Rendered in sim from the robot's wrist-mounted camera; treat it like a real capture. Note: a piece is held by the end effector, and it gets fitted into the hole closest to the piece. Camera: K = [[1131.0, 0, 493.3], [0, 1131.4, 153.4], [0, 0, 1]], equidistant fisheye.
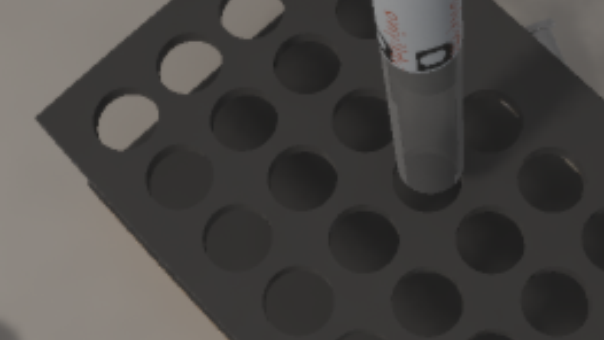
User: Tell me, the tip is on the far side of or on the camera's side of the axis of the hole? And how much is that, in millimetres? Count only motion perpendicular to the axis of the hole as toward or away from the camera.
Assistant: 0 mm
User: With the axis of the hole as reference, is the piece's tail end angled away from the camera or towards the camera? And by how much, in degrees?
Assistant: 4° away
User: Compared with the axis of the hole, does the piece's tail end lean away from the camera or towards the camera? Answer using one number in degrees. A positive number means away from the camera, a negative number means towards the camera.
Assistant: +4
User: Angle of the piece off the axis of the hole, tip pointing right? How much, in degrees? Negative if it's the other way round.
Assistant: +4
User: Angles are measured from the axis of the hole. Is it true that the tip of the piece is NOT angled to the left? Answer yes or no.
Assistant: yes
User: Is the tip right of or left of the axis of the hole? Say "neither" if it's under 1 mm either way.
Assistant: neither
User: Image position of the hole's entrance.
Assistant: (427, 178)
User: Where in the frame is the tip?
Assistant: (430, 164)
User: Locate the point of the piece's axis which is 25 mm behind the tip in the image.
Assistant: (426, 114)
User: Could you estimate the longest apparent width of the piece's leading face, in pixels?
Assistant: 60
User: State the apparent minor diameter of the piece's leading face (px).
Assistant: 54
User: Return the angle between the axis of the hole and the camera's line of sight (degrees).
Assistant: 19
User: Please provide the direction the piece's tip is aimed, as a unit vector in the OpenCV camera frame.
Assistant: [-0.02, 0.41, 0.91]
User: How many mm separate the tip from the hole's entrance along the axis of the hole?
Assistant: 10 mm
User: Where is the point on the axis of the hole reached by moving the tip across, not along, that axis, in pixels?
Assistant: (428, 163)
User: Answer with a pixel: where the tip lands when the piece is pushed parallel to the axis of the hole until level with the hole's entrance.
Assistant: (429, 179)
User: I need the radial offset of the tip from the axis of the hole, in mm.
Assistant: 1
